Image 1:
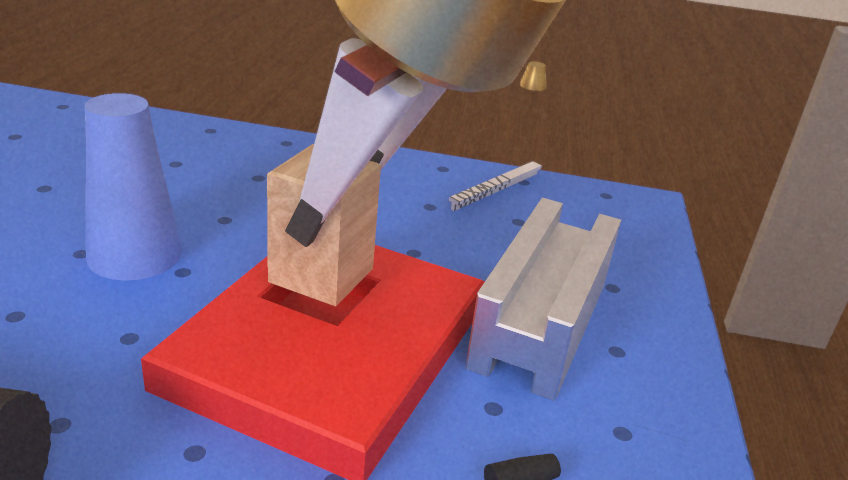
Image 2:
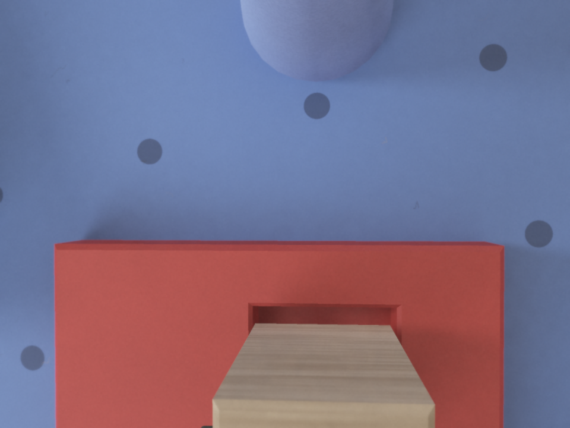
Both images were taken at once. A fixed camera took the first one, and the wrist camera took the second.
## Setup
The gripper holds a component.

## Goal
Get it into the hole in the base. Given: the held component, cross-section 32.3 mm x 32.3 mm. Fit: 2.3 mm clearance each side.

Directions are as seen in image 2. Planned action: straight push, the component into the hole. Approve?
Yes. It's lined up and straight, so guide it straight in.
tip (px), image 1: (321, 277)
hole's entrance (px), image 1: (320, 287)
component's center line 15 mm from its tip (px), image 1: (322, 247)
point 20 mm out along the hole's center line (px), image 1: (322, 248)
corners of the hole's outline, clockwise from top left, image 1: (260, 295), (306, 255), (378, 279), (337, 324)
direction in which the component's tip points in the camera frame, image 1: [-0.10, 0.85, 0.52]
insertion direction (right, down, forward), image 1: [-0.10, 0.85, 0.52]
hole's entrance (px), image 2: (324, 379)
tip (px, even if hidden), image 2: (322, 389)
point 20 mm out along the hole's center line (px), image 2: (323, 410)
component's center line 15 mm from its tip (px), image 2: (322, 413)
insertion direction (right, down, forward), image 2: [0.08, -0.02, 1.00]
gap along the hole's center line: 5.9 mm
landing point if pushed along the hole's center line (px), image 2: (322, 381)
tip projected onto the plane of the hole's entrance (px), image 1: (321, 288)
